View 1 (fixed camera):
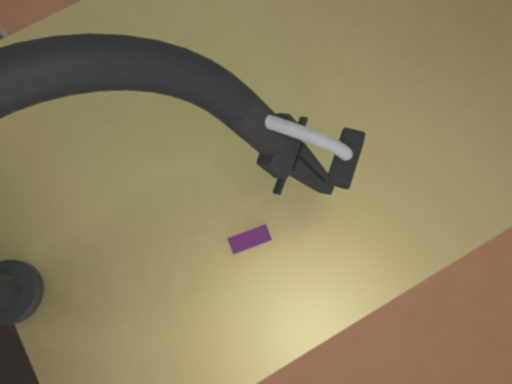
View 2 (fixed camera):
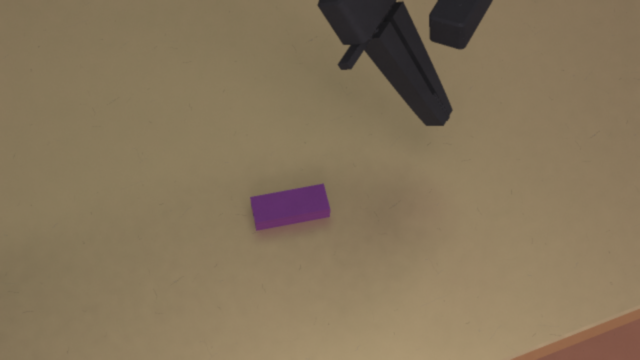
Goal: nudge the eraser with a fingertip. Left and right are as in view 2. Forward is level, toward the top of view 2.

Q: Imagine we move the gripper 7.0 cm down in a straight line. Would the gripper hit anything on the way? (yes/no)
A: yes
